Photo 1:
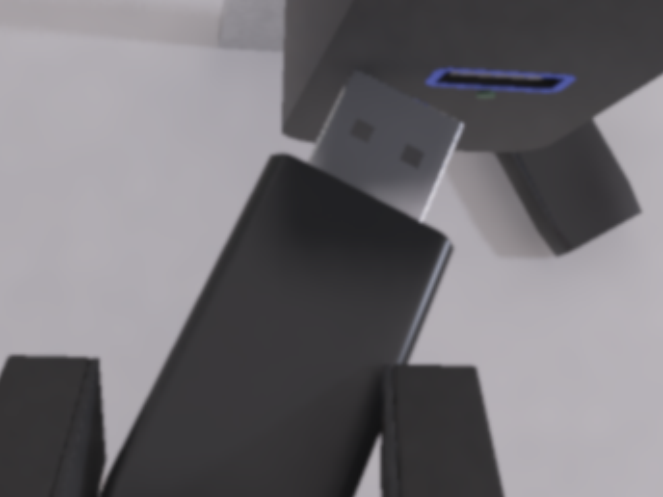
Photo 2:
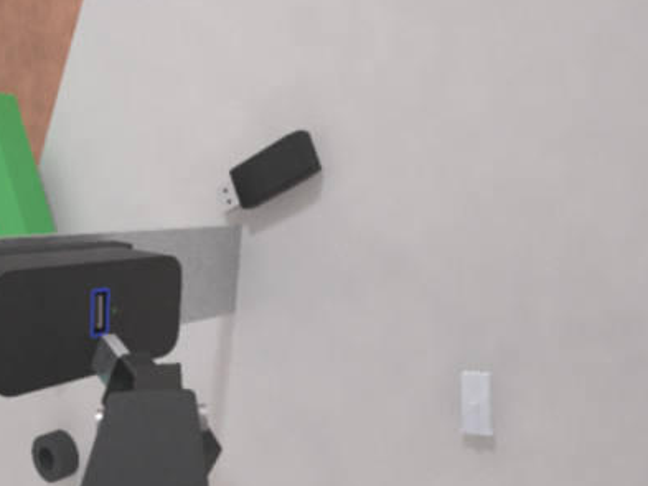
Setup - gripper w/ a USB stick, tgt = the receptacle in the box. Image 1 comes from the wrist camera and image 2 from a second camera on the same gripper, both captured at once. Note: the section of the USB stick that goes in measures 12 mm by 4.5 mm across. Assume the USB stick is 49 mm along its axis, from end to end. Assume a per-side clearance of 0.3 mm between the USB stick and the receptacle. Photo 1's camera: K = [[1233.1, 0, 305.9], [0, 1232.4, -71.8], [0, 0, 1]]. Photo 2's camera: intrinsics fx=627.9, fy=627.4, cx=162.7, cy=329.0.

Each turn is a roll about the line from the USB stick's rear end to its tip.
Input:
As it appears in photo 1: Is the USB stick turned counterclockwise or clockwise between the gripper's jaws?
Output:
Clockwise

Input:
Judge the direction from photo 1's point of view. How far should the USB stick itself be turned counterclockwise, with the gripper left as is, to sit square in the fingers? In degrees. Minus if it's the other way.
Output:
12.0
